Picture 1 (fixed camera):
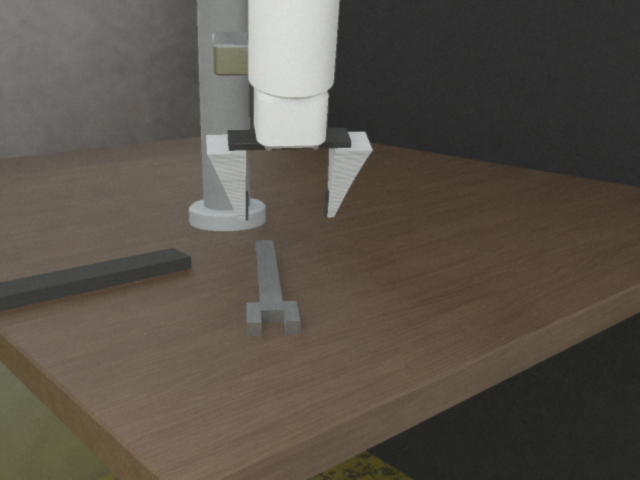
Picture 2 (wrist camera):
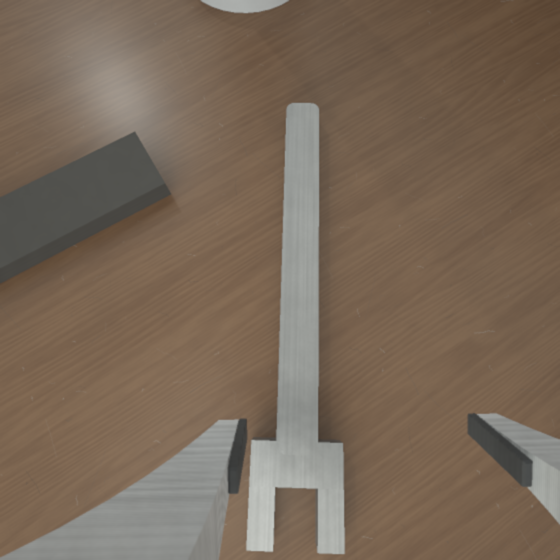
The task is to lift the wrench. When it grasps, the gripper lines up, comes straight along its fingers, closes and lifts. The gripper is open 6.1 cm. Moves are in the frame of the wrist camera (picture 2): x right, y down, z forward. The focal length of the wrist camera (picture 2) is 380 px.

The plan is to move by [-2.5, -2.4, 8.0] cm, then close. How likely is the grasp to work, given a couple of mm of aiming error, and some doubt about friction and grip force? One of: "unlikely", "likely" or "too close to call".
likely

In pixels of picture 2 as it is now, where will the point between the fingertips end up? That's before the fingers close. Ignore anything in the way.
[272, 314]

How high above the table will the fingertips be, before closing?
0.7 cm

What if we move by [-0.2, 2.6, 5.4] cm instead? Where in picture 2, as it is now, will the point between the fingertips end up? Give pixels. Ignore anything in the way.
[325, 438]

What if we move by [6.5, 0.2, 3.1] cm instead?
[520, 398]

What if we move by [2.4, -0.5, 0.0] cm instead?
[443, 406]
